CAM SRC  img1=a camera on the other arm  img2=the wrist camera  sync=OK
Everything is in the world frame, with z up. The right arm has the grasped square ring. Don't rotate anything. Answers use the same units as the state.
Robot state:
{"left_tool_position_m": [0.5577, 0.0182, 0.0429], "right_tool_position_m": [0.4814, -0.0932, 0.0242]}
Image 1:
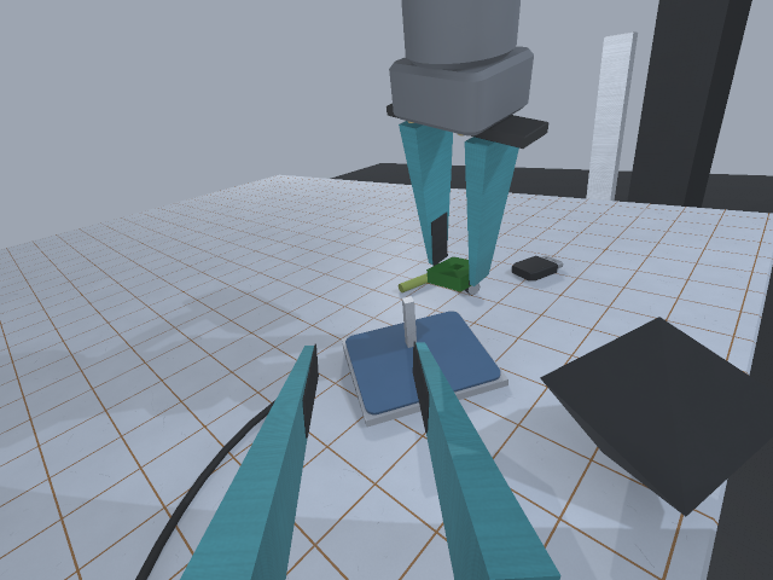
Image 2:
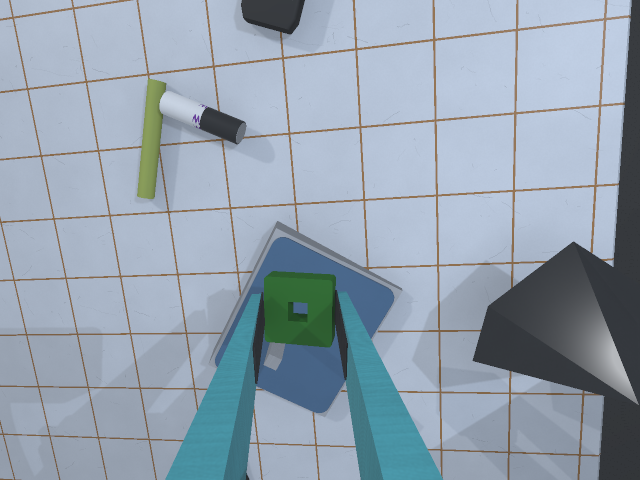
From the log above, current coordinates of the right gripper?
[0.4814, -0.0932, 0.0242]
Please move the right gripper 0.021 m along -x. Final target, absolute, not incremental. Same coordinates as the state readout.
[0.4604, -0.0932, 0.0242]
